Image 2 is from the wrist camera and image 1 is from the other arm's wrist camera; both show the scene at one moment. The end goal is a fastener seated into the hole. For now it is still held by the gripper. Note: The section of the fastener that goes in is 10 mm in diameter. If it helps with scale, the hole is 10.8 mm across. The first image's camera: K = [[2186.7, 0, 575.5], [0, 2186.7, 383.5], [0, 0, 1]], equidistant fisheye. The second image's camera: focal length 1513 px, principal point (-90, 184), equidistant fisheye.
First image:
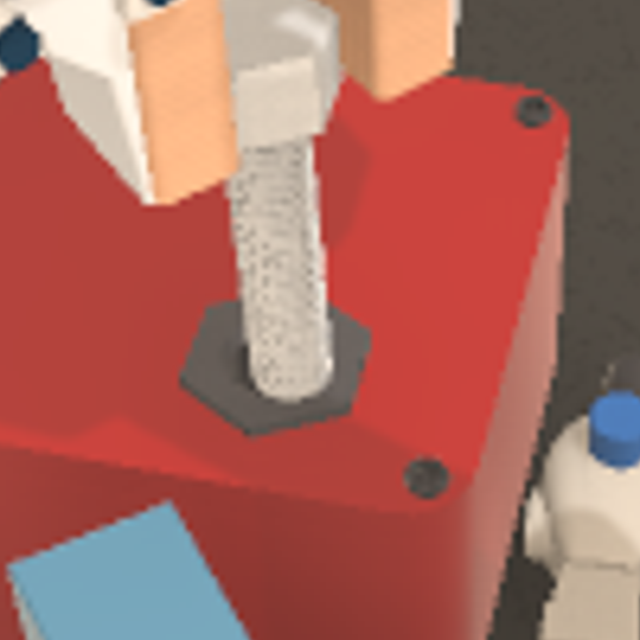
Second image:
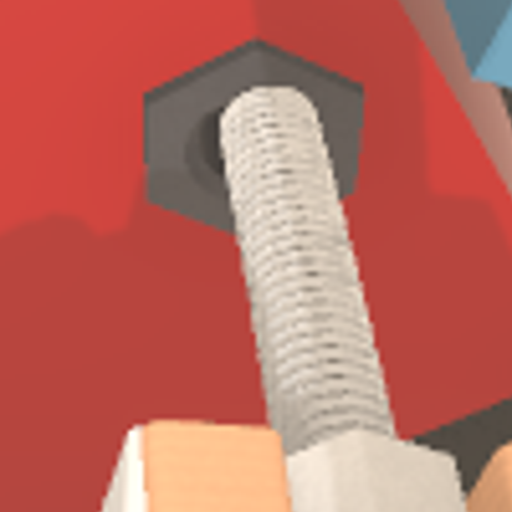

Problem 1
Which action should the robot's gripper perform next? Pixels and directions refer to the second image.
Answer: Move the fastener 1.8 mm to the left and 3.8 mm away from the viewer. Then push it straight in.
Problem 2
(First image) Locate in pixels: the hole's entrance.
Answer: (276, 354)
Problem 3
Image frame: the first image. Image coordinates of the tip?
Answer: (292, 371)
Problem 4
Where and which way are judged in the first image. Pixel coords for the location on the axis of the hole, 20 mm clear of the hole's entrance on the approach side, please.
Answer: (267, 237)
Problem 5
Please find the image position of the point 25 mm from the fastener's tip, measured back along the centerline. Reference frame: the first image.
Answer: (276, 225)
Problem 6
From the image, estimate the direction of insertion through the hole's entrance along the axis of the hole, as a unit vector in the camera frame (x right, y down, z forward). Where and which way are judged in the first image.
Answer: [-0.05, 0.67, 0.74]
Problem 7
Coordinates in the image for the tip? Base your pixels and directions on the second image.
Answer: (267, 123)
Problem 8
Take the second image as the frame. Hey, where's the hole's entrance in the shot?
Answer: (253, 150)
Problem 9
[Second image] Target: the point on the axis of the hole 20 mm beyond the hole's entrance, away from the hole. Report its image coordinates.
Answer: (276, 296)
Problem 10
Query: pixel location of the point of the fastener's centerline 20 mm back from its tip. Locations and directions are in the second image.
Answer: (300, 271)
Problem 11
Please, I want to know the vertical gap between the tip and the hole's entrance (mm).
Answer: 0.8
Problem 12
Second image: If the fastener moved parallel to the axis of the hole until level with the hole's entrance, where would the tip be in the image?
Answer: (267, 118)
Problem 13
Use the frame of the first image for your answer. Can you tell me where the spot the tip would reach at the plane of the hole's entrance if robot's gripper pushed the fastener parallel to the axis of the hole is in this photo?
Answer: (292, 375)
